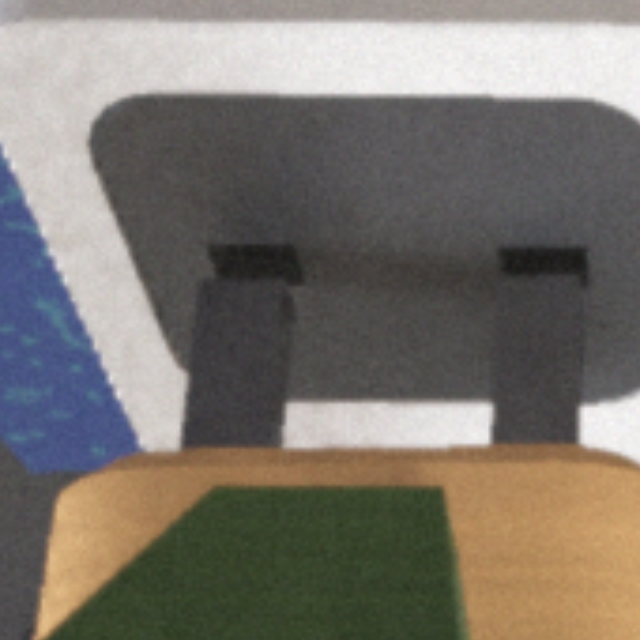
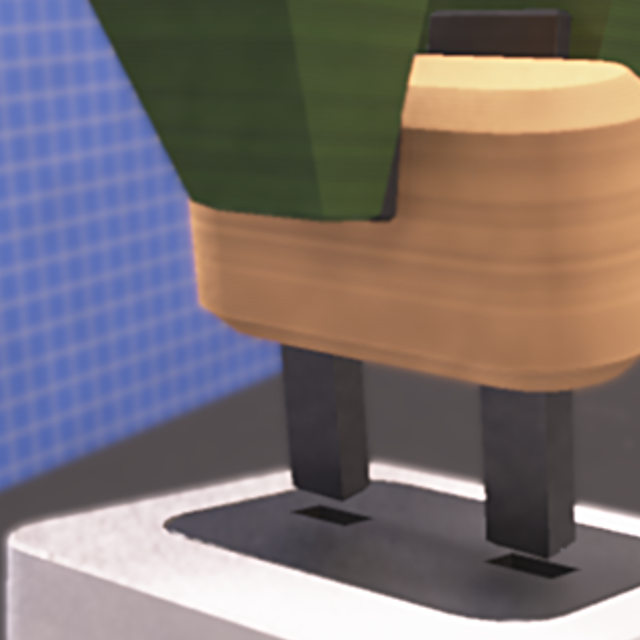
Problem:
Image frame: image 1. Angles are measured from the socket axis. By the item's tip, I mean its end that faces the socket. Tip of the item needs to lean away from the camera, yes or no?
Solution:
Yes
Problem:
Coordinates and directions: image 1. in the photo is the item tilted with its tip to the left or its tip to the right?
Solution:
left
